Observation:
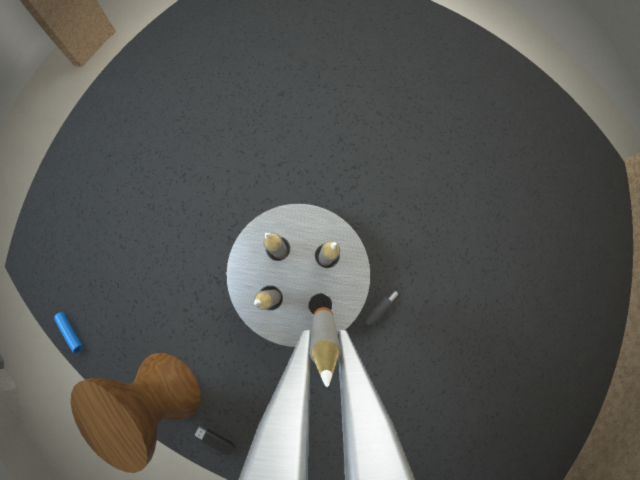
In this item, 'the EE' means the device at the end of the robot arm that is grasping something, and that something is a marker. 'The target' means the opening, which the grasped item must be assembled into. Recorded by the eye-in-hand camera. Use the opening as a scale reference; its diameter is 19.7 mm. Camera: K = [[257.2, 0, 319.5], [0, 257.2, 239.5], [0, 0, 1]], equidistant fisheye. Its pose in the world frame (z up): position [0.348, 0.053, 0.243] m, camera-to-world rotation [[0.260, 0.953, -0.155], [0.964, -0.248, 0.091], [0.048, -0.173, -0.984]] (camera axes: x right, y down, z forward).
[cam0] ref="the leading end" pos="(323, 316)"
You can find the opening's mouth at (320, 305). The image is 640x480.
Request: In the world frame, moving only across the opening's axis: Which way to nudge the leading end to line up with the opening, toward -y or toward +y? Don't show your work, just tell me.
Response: +y
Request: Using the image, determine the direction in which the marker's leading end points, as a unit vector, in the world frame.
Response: [-0.11, 0.08, -0.99]
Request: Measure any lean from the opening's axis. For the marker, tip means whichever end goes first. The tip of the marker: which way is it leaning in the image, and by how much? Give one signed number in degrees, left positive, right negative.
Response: -3°
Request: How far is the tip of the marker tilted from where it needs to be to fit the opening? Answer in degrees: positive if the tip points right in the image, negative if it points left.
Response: +3°
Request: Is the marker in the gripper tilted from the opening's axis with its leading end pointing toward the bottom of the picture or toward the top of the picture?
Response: up
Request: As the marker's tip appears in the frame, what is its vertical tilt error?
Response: Tip tilted up
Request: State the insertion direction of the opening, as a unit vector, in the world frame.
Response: [0.00, 0.00, -1.00]
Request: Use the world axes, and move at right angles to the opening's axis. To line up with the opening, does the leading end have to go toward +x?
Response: no
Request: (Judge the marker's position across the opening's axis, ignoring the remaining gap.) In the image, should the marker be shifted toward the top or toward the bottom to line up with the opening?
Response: Toward the top
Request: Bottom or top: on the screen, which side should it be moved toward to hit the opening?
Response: top
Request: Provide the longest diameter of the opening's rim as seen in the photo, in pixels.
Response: 24
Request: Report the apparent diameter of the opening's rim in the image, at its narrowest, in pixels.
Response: 23
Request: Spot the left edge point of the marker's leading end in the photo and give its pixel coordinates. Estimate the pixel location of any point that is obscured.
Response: (314, 316)
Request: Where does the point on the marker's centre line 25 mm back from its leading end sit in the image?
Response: (324, 327)
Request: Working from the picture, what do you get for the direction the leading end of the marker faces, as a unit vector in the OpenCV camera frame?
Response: [0.00, 0.04, 1.00]
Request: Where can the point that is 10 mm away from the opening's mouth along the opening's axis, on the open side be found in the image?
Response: (321, 306)
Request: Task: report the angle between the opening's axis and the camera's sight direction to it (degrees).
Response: 5
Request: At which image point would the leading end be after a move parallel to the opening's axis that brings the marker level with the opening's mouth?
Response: (320, 310)
